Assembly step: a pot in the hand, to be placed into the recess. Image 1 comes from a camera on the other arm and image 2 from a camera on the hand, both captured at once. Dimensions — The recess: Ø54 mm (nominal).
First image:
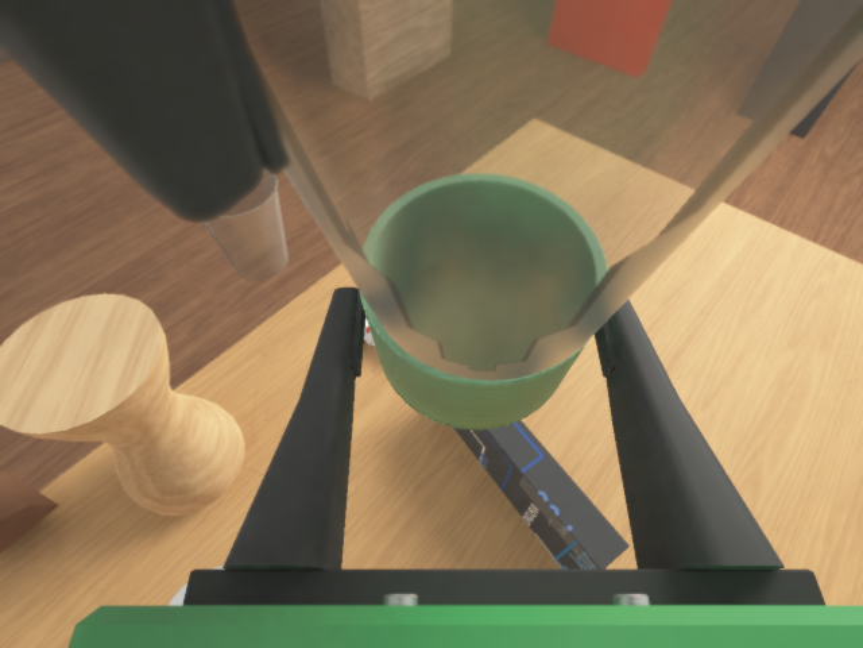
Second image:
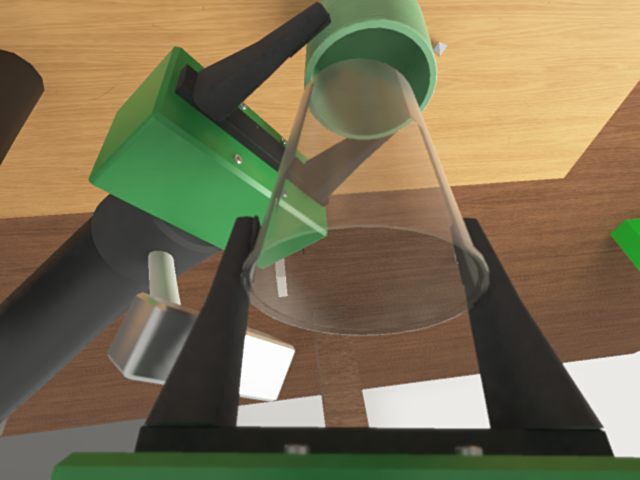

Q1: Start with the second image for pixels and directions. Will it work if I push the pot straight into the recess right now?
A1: No. Shift the pot 6.7 mm right and 3.5 mm toward the camera. Then guide it straight in.
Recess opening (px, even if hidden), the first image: (482, 266)
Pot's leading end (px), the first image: (487, 264)
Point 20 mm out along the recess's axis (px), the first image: (489, 211)
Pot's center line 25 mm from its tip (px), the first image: (495, 178)
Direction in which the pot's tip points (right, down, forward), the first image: [0.05, 0.44, 0.90]
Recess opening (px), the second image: (369, 89)
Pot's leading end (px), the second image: (356, 114)
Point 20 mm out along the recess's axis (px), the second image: (372, 117)
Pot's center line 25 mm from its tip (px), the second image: (357, 153)
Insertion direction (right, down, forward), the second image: [0.01, -0.84, 0.54]
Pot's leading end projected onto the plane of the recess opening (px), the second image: (355, 97)
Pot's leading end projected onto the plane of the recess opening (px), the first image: (482, 293)
